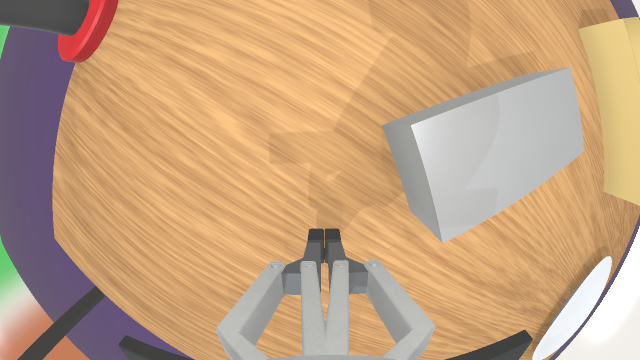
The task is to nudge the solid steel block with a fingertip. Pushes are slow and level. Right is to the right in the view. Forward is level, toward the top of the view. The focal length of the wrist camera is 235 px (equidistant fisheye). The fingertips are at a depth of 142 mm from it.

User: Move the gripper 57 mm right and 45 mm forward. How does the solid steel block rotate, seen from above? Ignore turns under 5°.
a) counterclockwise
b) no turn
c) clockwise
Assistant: b
